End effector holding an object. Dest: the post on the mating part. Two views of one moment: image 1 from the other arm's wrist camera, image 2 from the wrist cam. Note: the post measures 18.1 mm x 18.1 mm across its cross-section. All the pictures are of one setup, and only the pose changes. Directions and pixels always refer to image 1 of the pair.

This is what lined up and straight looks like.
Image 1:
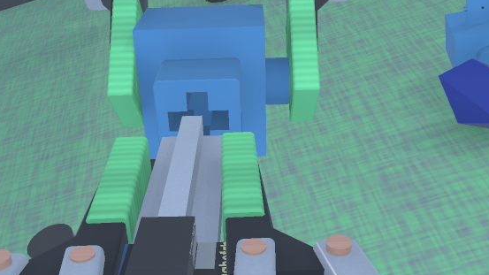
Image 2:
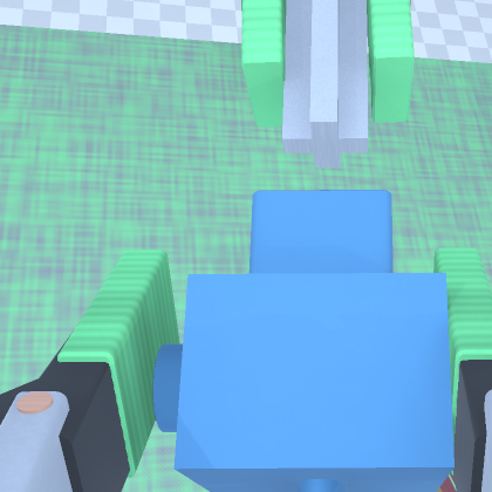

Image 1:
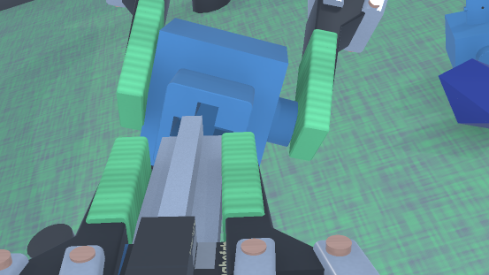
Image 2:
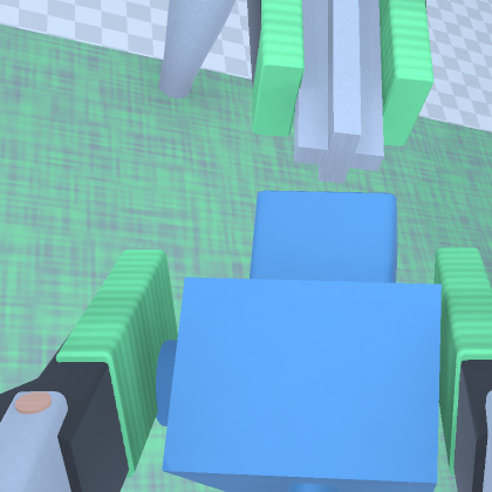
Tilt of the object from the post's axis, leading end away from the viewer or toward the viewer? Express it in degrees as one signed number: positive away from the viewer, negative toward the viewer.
-6
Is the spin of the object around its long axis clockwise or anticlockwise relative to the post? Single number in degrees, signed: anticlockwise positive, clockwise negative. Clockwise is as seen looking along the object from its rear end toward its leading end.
16
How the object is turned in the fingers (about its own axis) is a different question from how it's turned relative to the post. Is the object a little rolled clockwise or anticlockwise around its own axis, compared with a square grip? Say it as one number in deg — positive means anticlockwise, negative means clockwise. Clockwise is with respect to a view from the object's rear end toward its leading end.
3
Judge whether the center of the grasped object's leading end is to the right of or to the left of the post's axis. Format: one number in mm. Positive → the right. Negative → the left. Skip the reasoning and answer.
2
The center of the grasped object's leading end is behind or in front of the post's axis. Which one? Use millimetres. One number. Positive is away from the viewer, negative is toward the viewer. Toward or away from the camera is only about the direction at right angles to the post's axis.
2
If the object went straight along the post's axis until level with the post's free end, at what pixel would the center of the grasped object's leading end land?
(198,152)
